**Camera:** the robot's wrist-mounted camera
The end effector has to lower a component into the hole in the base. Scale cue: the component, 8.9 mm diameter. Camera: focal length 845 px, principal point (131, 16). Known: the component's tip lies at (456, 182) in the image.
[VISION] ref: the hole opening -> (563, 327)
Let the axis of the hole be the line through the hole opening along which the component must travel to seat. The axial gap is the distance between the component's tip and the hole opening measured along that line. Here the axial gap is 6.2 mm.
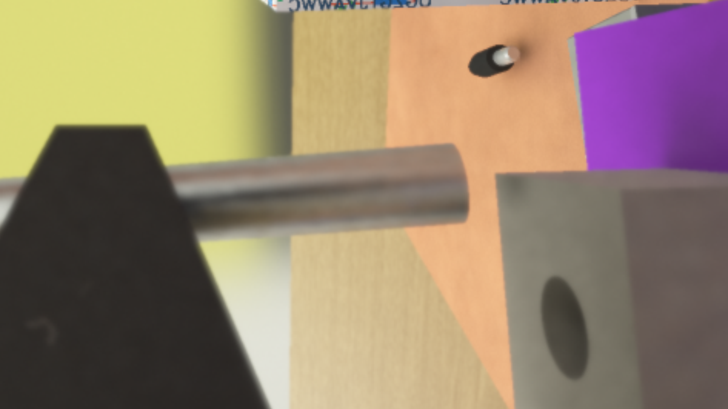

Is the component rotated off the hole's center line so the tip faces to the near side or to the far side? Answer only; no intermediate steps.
Near side
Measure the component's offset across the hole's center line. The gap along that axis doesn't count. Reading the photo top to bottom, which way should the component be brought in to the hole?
Toward the bottom
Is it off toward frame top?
Yes
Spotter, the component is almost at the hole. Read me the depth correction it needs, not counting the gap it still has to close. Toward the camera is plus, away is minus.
+7 mm
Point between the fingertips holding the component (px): (103, 179)
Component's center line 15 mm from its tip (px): (320, 193)
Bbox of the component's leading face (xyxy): [444, 143, 469, 223]
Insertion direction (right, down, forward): [1.00, -0.03, -0.03]
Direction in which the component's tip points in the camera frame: [0.99, -0.09, -0.08]
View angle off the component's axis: 75°
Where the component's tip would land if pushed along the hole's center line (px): (512, 181)
